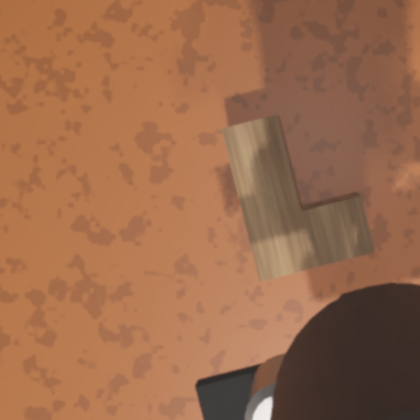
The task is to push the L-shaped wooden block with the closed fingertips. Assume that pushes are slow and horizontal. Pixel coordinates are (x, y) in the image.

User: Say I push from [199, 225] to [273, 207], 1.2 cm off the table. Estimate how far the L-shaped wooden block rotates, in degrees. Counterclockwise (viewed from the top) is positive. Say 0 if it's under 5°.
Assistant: 0

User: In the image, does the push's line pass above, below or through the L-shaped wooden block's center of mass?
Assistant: Through it

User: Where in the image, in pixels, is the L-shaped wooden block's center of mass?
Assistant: [288, 204]

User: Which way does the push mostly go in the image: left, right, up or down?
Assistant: right
